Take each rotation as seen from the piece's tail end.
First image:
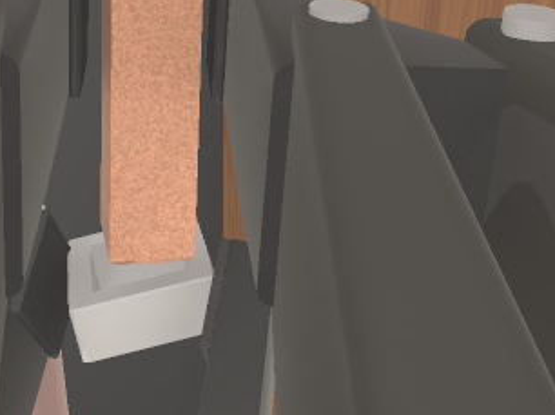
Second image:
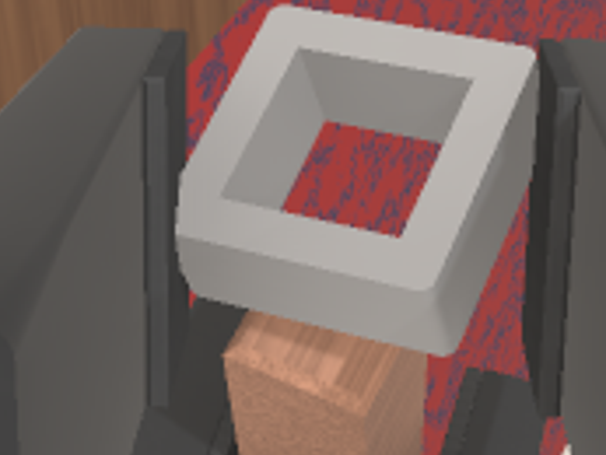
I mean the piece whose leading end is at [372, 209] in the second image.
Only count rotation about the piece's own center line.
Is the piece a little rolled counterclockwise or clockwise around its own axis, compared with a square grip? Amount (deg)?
clockwise, 21.8 deg
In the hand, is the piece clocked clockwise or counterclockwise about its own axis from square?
clockwise
